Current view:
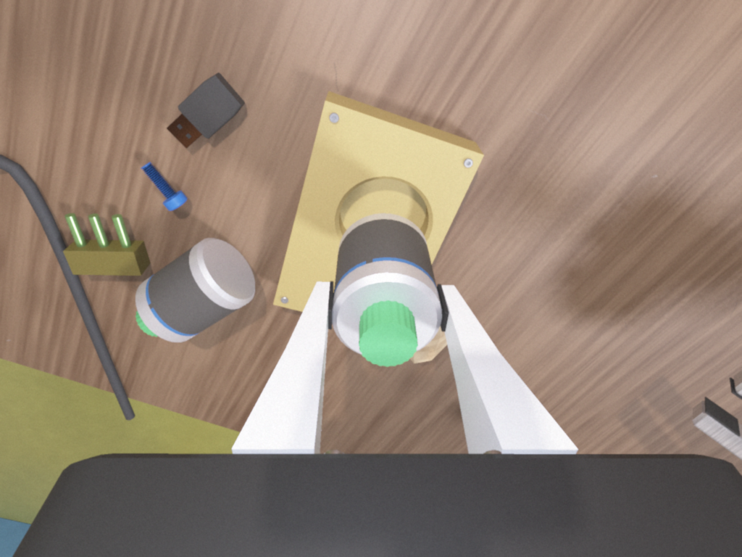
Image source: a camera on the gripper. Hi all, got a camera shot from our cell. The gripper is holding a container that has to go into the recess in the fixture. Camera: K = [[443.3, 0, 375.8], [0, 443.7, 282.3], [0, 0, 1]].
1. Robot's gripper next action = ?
It's lined up and straight, so slide it straight in.
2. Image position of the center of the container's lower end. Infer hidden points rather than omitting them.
(382, 251)
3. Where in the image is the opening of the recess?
(384, 223)
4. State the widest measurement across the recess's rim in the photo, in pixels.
90
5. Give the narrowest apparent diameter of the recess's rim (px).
81
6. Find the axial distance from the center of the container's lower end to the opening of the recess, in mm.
25.9
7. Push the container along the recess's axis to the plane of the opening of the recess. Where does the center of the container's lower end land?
(381, 225)
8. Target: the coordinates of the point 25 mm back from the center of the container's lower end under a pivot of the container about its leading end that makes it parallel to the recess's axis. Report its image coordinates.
(384, 283)
